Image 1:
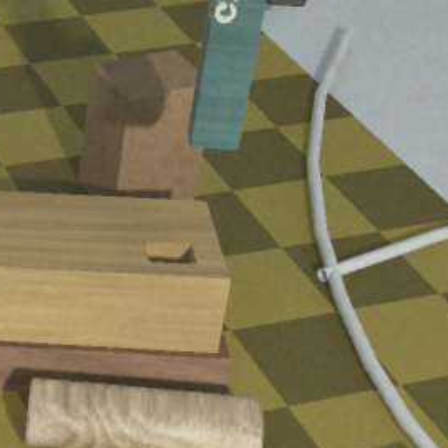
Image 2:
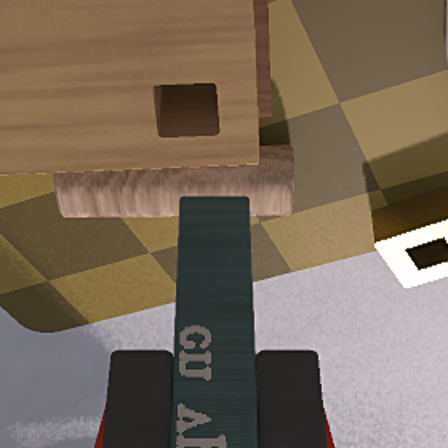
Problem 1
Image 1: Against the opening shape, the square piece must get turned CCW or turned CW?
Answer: CCW
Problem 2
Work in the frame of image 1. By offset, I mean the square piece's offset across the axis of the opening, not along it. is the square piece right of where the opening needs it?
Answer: yes
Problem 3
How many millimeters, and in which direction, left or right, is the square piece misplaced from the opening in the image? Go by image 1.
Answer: 6 mm, right
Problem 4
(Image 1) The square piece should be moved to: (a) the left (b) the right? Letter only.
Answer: a
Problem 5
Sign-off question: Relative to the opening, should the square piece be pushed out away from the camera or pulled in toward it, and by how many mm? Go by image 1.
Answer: Out away from the camera, 1 mm
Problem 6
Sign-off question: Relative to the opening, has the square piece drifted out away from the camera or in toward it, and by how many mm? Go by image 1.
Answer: In toward the camera, 1 mm
